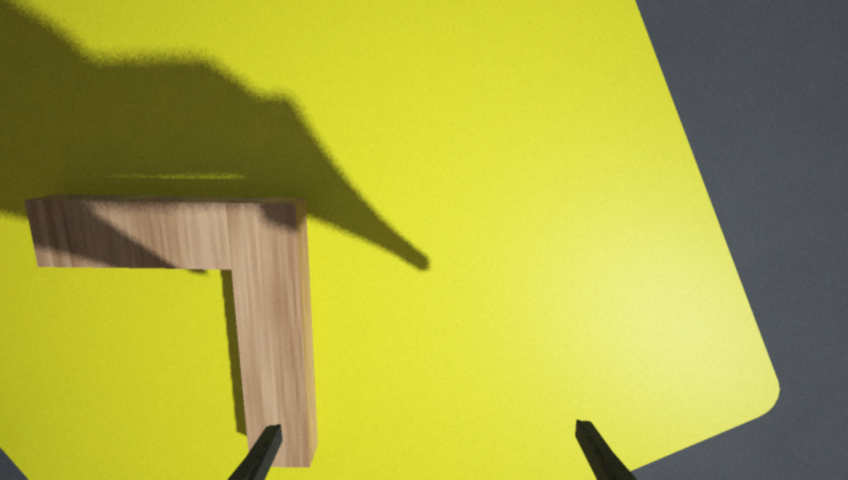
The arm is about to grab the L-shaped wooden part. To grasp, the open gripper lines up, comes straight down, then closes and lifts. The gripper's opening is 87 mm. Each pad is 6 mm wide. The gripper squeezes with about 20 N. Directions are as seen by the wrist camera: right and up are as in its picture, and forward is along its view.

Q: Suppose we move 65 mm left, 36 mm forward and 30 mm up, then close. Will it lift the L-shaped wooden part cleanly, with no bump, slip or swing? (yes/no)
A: no

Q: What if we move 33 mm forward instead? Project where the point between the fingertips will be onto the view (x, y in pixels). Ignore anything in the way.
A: (427, 391)

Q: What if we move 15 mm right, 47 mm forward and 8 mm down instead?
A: (463, 399)

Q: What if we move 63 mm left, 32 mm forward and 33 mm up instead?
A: (256, 304)

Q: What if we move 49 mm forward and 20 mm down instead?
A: (427, 426)

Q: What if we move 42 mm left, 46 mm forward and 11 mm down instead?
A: (322, 406)

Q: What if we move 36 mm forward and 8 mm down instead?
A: (427, 409)

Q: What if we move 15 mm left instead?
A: (376, 429)
